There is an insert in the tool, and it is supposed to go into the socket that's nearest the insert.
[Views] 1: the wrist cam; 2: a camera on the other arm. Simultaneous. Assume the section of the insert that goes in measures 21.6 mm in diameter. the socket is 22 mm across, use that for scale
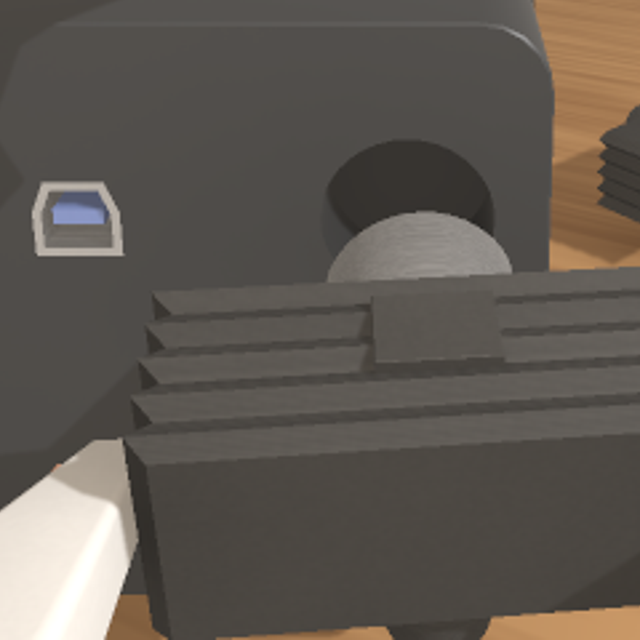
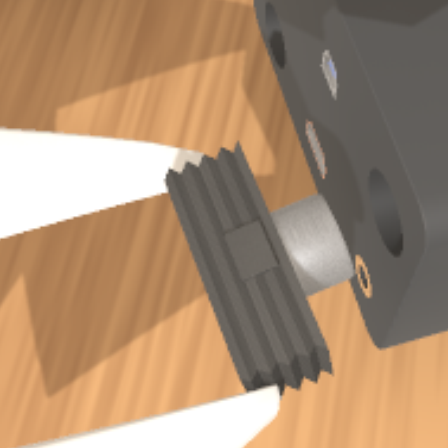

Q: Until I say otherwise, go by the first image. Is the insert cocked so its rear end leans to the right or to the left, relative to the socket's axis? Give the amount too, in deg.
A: 5 degrees right
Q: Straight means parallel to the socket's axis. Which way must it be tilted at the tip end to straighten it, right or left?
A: right
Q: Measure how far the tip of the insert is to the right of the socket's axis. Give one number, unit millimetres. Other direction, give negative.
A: +1.7
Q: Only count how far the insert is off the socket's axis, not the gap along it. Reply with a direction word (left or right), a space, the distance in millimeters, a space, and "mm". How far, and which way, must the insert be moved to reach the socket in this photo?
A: left 1.7 mm
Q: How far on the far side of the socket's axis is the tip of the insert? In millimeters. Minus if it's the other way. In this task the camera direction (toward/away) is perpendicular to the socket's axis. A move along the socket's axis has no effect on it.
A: +1.4
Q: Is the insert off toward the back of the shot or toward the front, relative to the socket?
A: Toward the back
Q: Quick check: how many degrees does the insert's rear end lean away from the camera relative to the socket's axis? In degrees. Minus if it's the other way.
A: +9
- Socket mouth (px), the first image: x=407, y=219
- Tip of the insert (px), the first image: x=419, y=284
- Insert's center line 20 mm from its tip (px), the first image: x=434, y=418
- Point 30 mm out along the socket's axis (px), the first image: x=400, y=362
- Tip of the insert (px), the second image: x=336, y=234
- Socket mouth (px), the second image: x=385, y=212
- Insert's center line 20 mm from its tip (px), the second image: x=259, y=266
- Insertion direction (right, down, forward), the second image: [0.96, -0.21, 0.18]
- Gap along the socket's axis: 12.9 mm
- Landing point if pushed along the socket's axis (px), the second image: x=386, y=221
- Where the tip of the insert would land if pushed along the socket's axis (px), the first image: x=420, y=230
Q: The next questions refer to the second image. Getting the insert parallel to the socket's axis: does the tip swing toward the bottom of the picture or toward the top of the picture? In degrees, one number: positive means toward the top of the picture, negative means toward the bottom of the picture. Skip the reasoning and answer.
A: -8
